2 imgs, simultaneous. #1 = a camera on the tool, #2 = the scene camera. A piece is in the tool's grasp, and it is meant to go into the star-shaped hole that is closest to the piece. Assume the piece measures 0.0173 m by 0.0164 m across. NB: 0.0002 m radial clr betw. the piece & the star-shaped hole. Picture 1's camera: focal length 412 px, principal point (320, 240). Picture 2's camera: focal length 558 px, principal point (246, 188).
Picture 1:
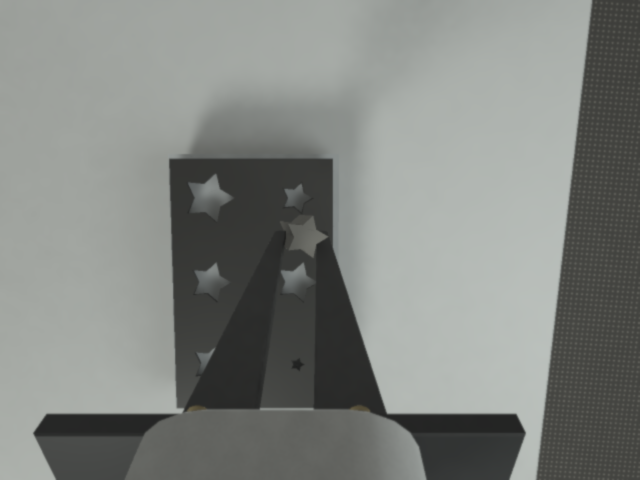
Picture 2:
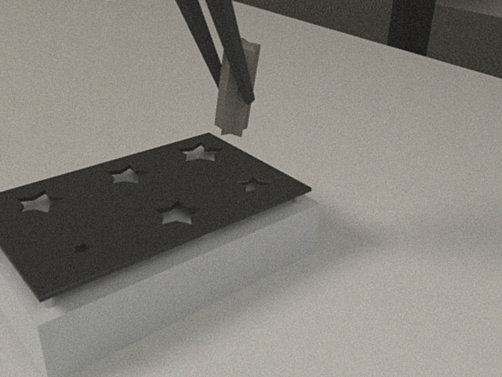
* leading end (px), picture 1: (294, 231)
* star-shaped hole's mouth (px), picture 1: (296, 197)
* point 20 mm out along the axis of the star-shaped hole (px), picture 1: (294, 197)
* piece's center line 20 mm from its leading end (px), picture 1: (298, 233)
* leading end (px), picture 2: (230, 129)
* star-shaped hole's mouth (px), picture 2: (254, 184)
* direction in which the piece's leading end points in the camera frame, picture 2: [-0.14, 0.80, 0.58]
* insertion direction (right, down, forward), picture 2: [-0.02, 0.88, 0.48]
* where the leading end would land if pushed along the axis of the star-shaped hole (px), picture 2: (230, 194)
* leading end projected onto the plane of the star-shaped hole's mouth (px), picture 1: (298, 227)
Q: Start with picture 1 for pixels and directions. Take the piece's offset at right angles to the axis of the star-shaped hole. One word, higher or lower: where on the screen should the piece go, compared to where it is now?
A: higher
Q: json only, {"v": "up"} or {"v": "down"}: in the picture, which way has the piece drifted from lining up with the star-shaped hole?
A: {"v": "down"}
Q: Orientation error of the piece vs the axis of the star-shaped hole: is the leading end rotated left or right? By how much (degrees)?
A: left, 10°
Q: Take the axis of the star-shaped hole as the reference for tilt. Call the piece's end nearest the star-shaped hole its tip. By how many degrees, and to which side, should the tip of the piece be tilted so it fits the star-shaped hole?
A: 10° to the right
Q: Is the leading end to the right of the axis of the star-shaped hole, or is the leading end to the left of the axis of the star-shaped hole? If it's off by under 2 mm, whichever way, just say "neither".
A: neither
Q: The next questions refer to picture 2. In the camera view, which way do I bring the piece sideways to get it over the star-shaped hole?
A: To the right
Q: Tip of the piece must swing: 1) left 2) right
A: 2
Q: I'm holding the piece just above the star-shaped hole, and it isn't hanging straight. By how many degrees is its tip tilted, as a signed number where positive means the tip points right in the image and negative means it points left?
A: -7°
